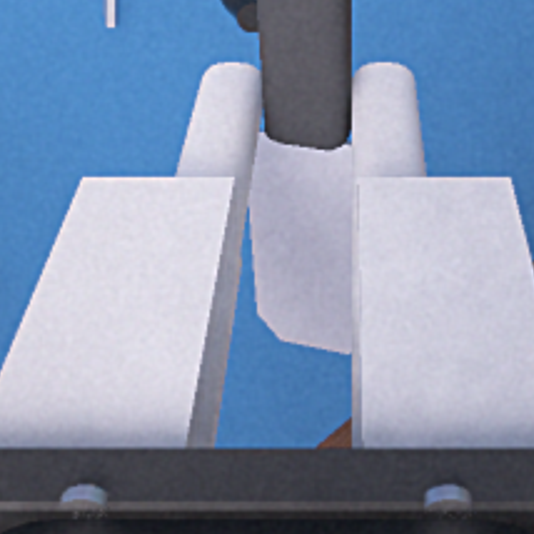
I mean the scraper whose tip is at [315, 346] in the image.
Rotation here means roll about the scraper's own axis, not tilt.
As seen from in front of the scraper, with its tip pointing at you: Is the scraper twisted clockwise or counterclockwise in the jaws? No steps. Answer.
Counterclockwise

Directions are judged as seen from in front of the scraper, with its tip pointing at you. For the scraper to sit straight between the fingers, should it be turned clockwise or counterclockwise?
Clockwise

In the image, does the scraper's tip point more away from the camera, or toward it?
Away
